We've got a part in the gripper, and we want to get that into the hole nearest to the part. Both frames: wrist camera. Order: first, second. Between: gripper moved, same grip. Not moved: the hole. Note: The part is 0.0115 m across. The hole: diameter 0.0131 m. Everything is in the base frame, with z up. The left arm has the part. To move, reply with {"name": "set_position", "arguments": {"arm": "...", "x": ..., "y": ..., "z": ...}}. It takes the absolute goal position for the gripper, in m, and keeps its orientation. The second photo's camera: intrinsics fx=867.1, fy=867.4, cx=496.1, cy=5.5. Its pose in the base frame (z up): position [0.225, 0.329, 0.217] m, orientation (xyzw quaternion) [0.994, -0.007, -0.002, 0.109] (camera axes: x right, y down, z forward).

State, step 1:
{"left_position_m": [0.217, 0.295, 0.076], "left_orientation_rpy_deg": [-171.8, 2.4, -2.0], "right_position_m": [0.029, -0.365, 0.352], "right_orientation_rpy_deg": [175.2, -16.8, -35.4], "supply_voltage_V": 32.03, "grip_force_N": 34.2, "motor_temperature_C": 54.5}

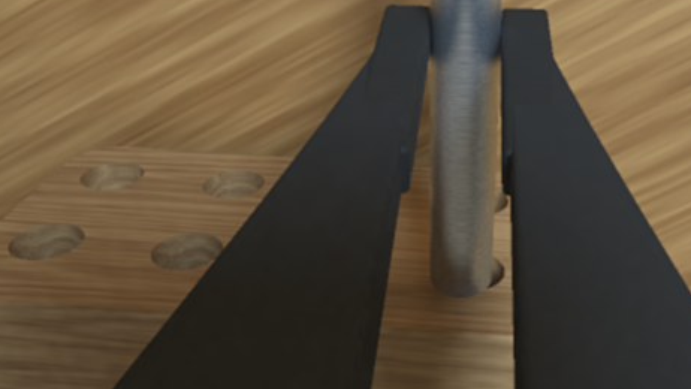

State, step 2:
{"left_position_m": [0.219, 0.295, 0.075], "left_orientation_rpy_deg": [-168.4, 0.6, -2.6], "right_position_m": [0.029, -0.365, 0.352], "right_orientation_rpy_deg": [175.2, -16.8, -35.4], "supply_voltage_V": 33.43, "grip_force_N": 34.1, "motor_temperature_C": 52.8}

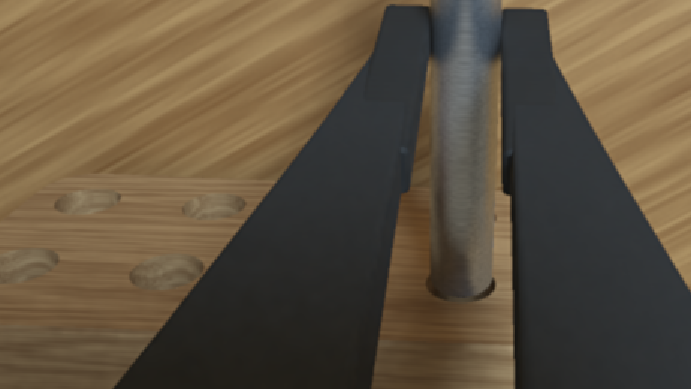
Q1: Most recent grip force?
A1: 34.1 N
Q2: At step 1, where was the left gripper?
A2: [0.217, 0.295, 0.076]
